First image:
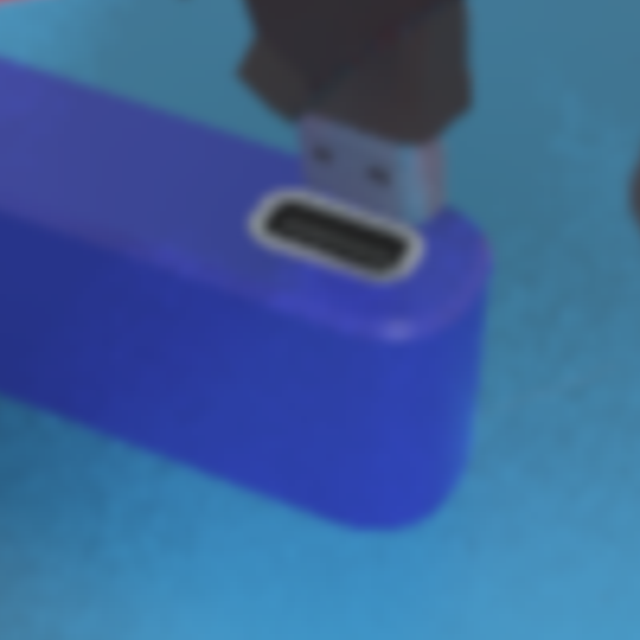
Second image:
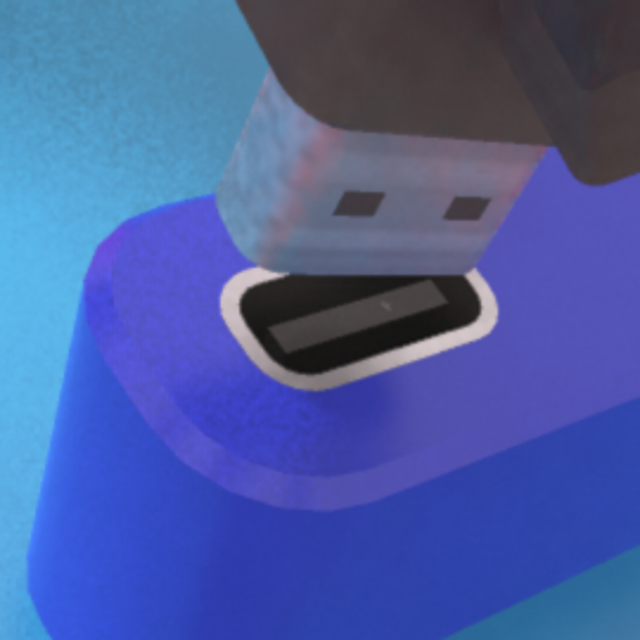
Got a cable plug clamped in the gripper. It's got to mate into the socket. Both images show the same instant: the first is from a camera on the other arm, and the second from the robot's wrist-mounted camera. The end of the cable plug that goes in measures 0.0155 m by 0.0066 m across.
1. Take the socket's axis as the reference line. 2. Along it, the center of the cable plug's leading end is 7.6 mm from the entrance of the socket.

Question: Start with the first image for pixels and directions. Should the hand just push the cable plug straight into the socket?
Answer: No. Tilt the cable plug's tail end 7° right and 3° to the near side, pivoting on its bottom. Turn it 11° counterclockwise, as seen from its tail end. Move the cable plug 3.7 mm left and 1.4 mm to the far side. Then slide it straight in.
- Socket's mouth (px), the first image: (336, 235)
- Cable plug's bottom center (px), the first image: (374, 190)
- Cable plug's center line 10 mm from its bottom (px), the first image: (366, 108)
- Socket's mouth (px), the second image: (365, 305)
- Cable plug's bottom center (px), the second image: (350, 232)
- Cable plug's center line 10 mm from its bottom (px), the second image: (426, 87)
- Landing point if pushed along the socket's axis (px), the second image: (313, 323)
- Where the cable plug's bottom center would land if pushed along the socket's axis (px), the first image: (370, 246)
